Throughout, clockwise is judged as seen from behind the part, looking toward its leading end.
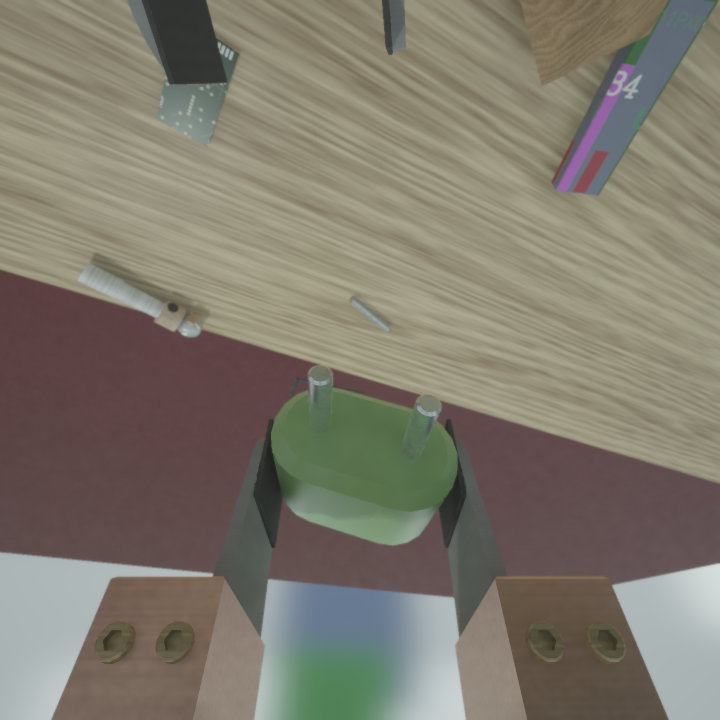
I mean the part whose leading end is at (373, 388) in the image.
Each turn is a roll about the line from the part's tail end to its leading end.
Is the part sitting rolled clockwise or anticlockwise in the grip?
anticlockwise
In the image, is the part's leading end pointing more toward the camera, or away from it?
toward
